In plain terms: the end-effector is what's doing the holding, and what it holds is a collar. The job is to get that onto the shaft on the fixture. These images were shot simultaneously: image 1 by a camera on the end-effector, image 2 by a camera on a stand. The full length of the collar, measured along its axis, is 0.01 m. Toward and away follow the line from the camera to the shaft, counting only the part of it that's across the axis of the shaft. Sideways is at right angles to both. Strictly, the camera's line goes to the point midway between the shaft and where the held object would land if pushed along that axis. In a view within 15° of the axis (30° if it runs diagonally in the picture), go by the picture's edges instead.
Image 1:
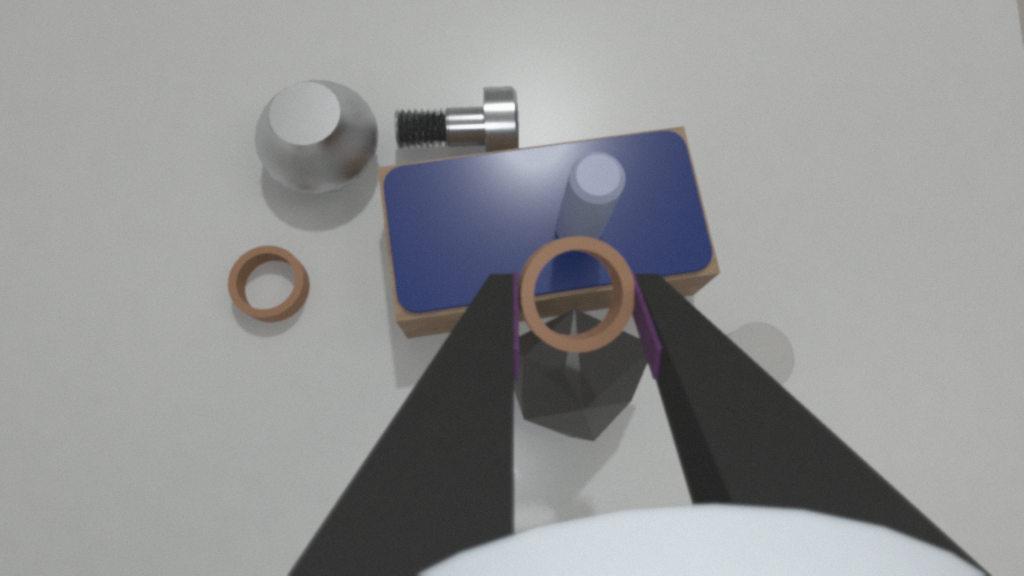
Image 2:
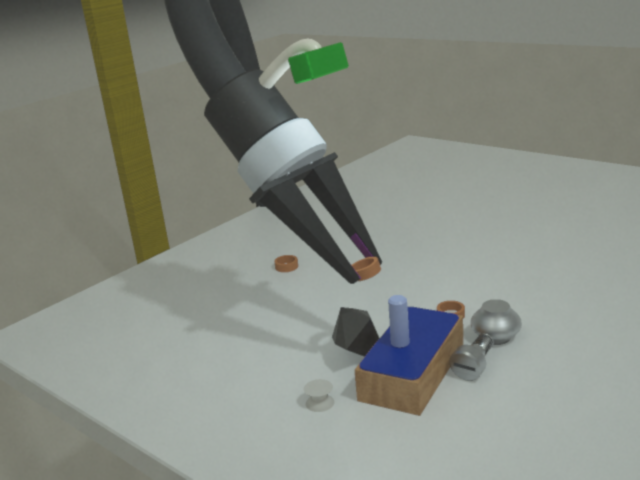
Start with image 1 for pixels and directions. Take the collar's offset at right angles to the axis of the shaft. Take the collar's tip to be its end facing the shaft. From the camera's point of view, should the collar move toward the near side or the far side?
Toward the far side.
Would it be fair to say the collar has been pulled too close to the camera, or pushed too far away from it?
pulled
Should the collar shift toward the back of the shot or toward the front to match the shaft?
Toward the back
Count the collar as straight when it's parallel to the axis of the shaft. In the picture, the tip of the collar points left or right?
left
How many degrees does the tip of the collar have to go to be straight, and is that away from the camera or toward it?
14°, toward the camera
